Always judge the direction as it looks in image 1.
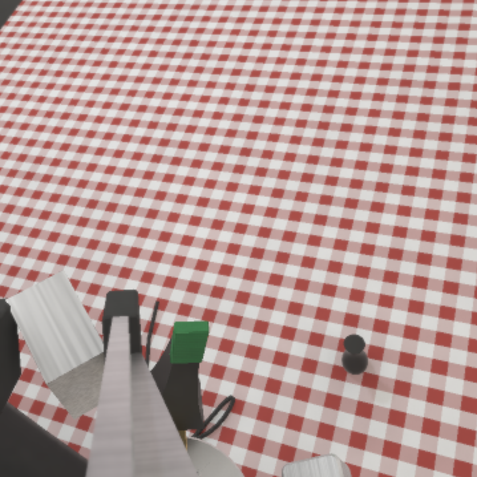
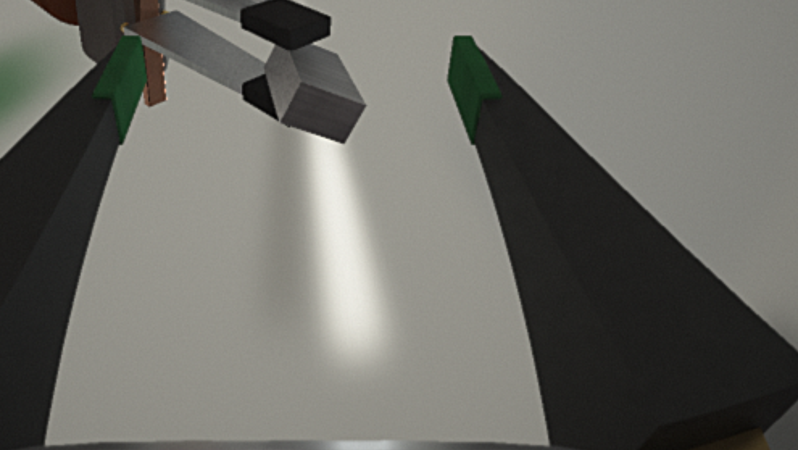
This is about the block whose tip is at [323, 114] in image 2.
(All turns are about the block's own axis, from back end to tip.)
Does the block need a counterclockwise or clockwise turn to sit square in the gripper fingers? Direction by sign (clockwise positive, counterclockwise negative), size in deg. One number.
25

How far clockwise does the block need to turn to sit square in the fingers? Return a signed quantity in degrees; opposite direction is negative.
25
